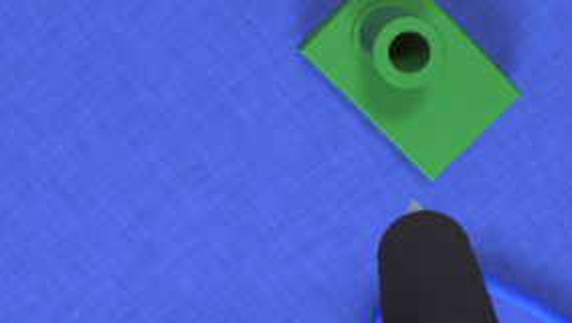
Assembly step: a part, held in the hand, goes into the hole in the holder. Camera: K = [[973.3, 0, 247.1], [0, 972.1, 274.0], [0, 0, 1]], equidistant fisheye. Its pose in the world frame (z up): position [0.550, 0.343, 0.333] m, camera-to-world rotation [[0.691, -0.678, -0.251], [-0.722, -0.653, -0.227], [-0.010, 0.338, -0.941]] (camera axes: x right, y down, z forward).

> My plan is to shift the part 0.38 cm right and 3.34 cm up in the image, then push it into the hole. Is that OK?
Not yet. Tilt the part's tail end 5° right, pivoting on its tip. Then make that move, and slide it straight in.

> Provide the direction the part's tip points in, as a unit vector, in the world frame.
[0.06, -0.07, -1.00]

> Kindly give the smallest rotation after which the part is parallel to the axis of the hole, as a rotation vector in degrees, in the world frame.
[4, 4, 0]

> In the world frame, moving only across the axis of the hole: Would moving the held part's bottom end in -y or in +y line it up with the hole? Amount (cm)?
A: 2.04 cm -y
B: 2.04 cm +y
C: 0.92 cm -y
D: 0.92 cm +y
B

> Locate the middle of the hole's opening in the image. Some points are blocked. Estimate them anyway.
(409,52)

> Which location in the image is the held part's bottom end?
(413,204)

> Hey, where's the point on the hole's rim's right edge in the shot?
(430,52)

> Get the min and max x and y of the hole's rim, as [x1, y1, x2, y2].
[388, 31, 430, 73]

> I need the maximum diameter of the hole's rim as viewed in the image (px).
43 px

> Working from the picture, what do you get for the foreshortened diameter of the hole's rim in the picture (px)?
42 px

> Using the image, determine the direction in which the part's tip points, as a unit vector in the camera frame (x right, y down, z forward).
[0.10, -0.33, 0.94]

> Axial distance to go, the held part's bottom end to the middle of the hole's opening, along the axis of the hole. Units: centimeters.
Unclear from nearly end-on: about 2.10 to 4.90 cm. A look from the side would help.

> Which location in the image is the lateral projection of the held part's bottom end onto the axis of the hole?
(434,71)

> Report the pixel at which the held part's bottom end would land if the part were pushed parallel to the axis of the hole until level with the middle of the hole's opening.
(392,166)
